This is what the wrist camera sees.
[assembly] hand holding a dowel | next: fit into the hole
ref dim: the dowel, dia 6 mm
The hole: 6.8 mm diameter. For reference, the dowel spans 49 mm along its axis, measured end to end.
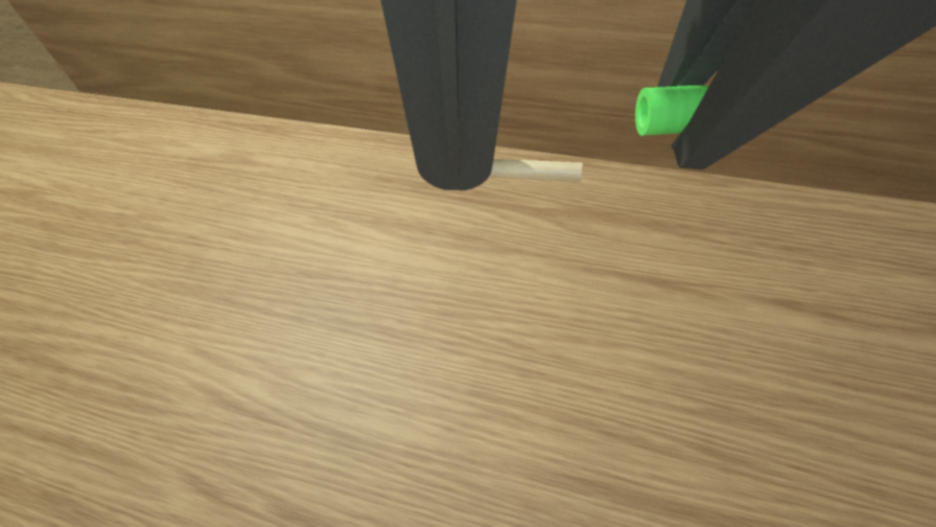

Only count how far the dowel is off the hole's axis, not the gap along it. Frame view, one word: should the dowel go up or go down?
up

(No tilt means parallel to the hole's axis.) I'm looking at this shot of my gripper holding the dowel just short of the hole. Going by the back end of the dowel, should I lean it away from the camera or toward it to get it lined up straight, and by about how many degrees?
Toward the camera, 10°

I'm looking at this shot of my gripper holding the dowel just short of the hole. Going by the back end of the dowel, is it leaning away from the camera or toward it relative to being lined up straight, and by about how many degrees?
Away from the camera, 10°

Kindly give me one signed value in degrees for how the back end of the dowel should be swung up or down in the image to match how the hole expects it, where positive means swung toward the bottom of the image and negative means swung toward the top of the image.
+5°

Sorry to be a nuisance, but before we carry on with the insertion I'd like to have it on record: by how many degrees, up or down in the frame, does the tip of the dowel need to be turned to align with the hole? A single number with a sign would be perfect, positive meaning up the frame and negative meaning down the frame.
+5°

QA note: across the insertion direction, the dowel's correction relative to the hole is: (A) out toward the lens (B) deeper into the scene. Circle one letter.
A

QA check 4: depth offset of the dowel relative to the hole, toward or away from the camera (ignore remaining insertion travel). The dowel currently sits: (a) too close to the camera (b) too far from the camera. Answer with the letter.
b
